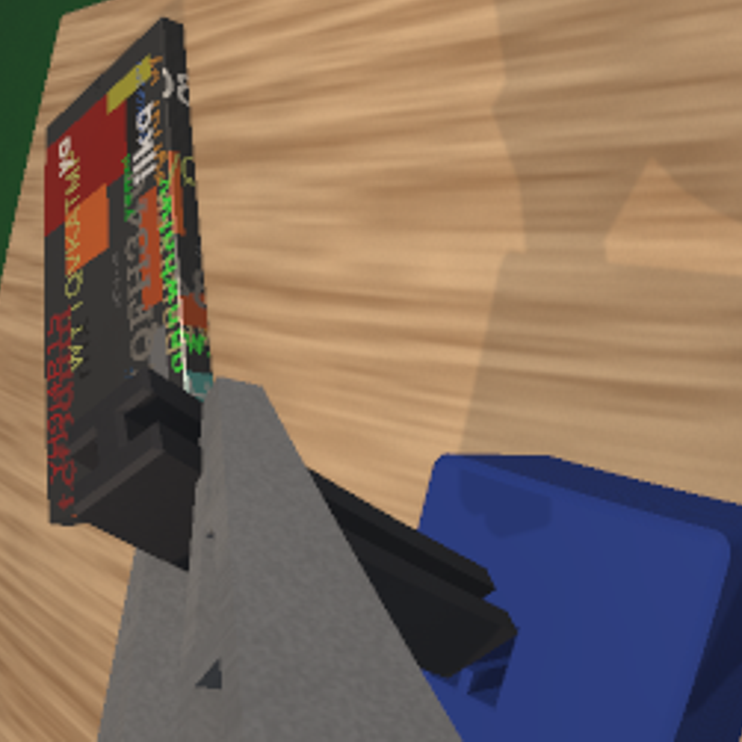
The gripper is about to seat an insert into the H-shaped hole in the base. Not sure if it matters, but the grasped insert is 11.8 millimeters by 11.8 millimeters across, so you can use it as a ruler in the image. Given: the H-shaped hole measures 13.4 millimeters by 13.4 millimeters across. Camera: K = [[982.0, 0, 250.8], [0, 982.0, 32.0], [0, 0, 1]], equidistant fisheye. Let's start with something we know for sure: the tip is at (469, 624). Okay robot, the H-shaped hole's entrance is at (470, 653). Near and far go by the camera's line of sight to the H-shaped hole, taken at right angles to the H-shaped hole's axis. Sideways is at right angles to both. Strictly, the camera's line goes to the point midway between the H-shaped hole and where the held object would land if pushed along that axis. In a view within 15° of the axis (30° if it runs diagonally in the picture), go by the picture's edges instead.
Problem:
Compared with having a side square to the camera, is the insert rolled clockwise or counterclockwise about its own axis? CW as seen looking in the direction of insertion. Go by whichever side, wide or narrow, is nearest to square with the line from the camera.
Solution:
clockwise

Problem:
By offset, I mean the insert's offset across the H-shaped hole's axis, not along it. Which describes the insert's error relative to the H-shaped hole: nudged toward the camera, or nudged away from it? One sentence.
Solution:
It's nudged toward the camera.

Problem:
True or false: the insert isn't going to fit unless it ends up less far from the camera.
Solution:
False

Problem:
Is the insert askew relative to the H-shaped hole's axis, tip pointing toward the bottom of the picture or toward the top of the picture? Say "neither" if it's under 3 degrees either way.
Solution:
down

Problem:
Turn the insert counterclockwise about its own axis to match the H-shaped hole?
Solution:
yes

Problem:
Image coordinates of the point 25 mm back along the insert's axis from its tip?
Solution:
(364, 575)

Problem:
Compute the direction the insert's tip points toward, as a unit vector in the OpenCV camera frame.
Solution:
[0.65, 0.63, 0.42]

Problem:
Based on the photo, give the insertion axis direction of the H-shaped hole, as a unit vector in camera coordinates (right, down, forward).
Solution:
[0.78, 0.32, 0.54]

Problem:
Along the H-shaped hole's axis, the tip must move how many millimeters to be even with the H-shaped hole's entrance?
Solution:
11 mm

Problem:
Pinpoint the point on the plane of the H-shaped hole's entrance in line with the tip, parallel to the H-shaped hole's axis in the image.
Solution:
(515, 616)
